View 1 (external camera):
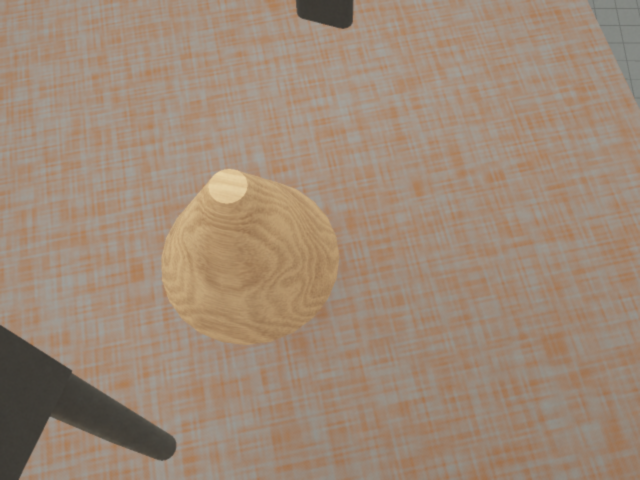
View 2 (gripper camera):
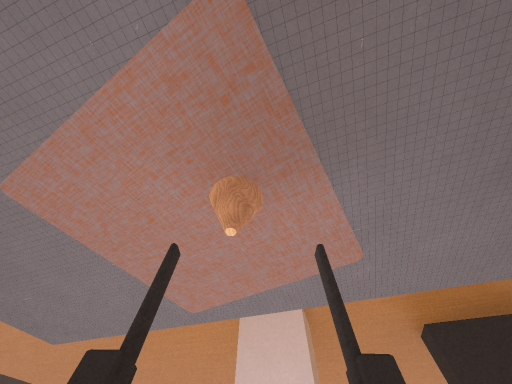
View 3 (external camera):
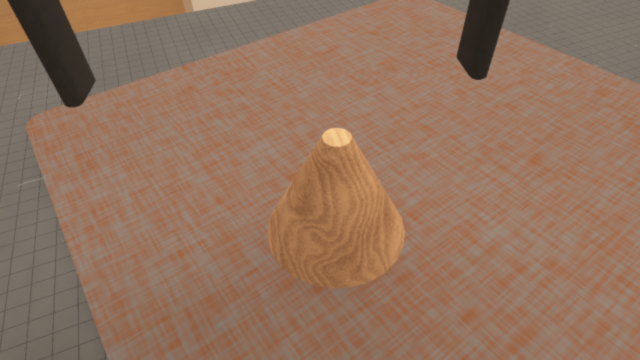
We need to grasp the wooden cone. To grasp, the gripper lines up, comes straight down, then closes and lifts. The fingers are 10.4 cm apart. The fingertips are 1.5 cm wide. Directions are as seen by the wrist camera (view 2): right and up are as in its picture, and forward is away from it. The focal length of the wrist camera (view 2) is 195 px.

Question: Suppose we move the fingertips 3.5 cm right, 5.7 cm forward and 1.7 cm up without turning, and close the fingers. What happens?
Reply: A finger hits the wooden cone on the way in.

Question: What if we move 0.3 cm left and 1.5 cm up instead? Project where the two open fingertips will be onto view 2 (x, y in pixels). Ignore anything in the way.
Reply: [175, 229] and [311, 229]

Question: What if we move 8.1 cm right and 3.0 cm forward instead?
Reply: [279, 239] and [394, 240]

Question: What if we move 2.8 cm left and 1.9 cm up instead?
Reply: [143, 225] and [278, 225]
